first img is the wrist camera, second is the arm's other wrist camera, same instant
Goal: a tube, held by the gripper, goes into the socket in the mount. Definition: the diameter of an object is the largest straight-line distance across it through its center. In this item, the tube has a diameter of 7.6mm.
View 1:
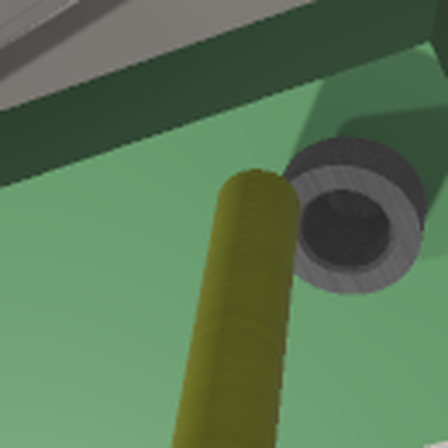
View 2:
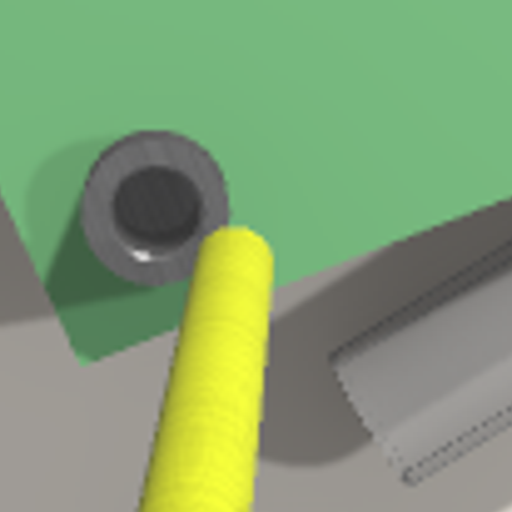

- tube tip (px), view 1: (258, 206)
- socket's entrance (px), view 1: (345, 231)
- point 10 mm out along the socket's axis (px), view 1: (332, 288)
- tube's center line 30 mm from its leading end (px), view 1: (233, 380)
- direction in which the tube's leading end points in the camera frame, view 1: [-0.10, -0.54, 0.84]
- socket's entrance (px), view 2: (155, 213)
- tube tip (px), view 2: (234, 265)
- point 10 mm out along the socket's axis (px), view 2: (156, 237)
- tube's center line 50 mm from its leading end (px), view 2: (198, 489)
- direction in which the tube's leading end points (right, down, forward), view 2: [0.12, -0.50, 0.86]
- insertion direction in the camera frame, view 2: [0.02, -0.45, 0.89]
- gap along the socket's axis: 3.2 mm
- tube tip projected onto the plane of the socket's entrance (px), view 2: (232, 256)
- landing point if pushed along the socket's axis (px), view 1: (263, 188)
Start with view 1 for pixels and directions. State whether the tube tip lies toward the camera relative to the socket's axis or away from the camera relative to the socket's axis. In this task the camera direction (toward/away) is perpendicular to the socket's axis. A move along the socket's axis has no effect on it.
toward
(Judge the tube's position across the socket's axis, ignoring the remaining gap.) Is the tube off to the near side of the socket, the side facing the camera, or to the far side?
near
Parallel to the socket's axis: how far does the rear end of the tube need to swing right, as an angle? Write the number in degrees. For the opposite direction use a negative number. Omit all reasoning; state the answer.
-5
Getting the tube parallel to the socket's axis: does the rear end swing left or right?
left
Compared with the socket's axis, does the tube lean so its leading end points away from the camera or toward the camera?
away
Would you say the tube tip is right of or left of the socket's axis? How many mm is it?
left, 8.4 mm
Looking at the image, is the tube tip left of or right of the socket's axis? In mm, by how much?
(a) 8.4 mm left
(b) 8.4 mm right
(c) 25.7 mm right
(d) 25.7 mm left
a
